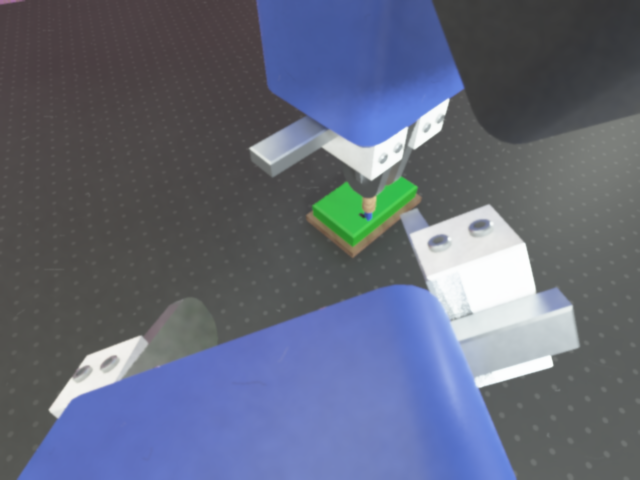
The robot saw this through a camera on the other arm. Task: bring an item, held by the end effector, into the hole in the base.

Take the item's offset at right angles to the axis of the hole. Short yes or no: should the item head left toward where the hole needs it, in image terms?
Yes
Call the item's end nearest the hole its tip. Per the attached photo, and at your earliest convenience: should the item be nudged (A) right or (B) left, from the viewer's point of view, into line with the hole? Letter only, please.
B
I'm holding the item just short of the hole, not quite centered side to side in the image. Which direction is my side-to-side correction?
Leftward.
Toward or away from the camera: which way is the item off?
Toward the camera
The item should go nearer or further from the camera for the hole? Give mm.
Further, 27.6 mm.
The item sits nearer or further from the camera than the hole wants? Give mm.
Nearer, 27.6 mm.
